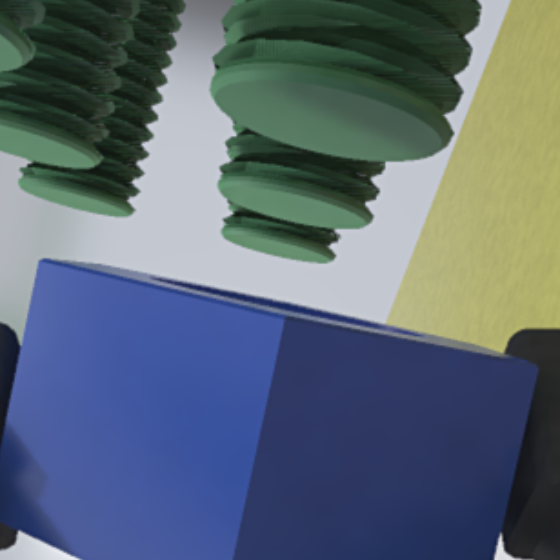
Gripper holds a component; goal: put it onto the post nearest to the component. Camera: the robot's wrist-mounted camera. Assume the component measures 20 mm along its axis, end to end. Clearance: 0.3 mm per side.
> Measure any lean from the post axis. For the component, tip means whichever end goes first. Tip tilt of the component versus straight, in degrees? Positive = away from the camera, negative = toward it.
-6°
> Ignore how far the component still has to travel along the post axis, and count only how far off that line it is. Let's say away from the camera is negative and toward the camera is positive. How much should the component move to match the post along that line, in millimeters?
-5.2 mm
